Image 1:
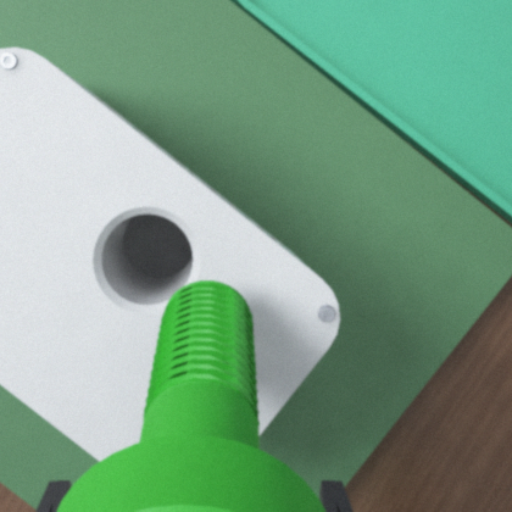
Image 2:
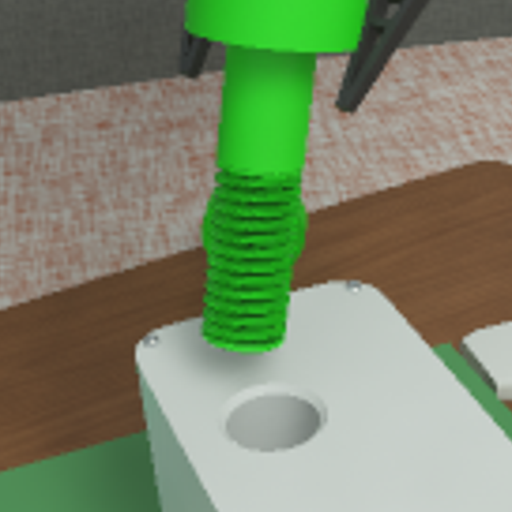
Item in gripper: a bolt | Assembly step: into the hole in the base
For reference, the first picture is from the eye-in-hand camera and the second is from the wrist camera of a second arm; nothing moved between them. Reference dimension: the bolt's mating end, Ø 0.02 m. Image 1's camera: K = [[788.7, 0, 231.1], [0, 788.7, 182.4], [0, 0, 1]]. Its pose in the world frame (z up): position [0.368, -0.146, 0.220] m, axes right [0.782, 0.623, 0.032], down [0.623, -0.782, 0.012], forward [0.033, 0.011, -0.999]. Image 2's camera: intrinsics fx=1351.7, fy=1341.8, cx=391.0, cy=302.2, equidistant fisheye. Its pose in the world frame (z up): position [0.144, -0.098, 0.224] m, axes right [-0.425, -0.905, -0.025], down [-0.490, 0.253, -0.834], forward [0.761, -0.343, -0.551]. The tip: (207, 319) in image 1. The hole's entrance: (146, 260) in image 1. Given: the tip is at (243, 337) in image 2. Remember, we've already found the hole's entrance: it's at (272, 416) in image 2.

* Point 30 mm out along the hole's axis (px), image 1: (135, 277)
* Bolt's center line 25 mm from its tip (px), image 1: (203, 380)
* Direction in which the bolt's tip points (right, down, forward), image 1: [0.00, -0.28, 0.96]
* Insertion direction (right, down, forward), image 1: [-0.03, -0.01, 1.00]
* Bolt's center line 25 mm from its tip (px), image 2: (253, 234)
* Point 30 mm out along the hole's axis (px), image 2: (261, 304)
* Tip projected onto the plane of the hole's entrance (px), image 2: (246, 372)
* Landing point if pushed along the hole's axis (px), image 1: (207, 311)

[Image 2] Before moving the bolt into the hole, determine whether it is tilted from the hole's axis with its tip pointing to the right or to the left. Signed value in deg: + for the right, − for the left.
-10.4

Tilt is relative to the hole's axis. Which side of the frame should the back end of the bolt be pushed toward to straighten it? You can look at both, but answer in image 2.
Left

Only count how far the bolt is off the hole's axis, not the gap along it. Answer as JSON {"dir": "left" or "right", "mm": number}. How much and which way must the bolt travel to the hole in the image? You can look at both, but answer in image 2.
{"dir": "right", "mm": 4.8}

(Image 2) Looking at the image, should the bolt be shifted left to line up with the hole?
No

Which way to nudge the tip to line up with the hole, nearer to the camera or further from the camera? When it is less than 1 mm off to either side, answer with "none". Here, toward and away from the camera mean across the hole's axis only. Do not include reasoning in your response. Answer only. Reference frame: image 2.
Nearer

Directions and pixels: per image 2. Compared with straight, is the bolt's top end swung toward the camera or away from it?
The top end is swung away from the camera.
